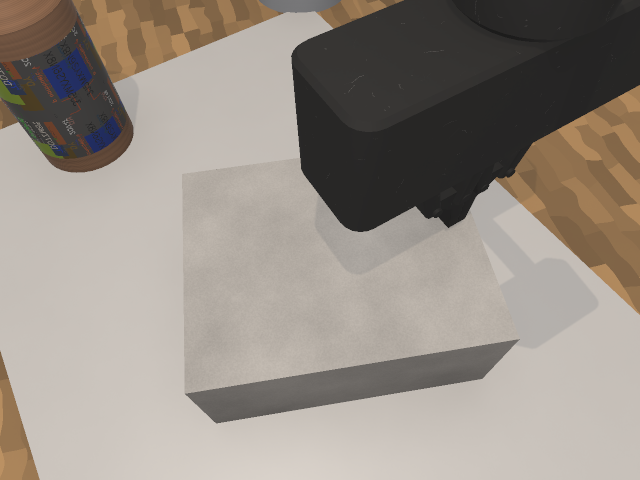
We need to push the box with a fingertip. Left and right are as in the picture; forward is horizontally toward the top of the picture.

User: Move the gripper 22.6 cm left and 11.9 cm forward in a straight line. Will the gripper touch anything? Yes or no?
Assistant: Yes
